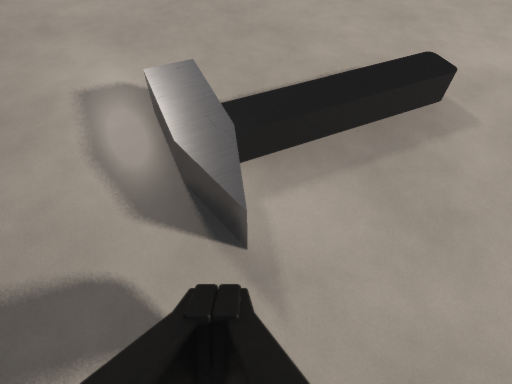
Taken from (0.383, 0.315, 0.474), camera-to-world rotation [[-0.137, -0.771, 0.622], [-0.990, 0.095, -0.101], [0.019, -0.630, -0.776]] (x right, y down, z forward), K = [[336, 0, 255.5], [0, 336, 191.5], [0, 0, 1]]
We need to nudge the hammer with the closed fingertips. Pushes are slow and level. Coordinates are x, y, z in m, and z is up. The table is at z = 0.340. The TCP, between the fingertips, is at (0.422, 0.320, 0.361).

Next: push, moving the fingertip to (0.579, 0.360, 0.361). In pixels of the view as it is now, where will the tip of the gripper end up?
(136, 67)

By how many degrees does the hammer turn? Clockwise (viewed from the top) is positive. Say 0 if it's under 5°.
0

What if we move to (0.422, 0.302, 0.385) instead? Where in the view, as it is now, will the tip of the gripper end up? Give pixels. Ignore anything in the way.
(277, 278)

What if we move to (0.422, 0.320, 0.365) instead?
(217, 312)
